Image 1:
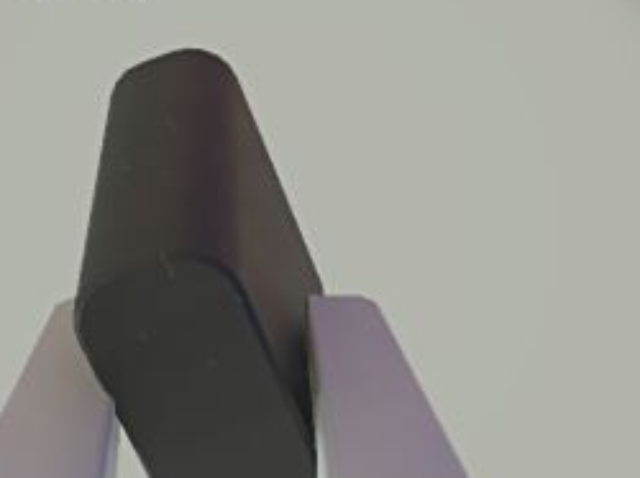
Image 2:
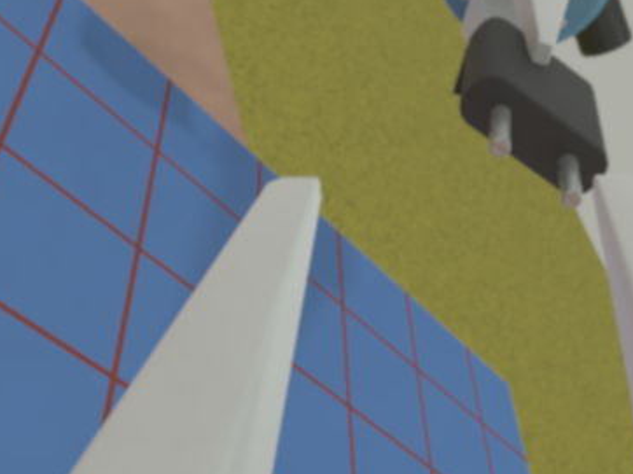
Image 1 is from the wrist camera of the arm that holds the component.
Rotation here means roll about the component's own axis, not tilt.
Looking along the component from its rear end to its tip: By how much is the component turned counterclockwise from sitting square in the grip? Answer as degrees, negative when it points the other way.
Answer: 21
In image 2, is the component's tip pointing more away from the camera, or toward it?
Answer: Toward
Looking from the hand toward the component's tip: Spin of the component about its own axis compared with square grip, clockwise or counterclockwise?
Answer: Counterclockwise
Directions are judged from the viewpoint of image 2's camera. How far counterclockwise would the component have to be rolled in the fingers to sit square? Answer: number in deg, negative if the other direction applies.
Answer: 21
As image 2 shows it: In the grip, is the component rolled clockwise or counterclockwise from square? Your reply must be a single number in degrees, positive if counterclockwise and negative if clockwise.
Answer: -21
